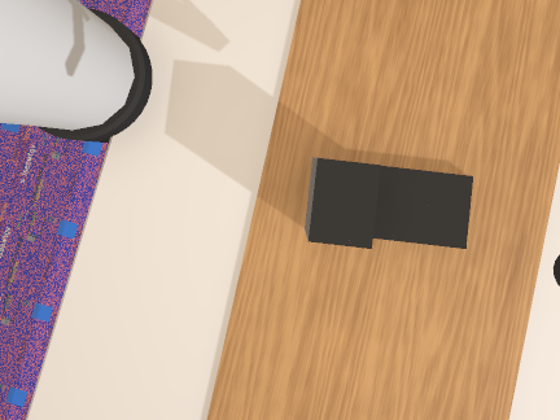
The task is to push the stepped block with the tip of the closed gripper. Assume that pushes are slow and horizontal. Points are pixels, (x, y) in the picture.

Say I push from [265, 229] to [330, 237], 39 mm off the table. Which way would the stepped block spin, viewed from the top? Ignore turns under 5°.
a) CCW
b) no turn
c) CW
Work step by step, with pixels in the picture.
In the picture, it goes mostly right.
The center of mass is at [359, 201]. Projected to the push's height, it's at [363, 203].
The push's line passes below the center of mass.
Pushing right, below the center of mass, turns it counterclockwise.
Answer: a
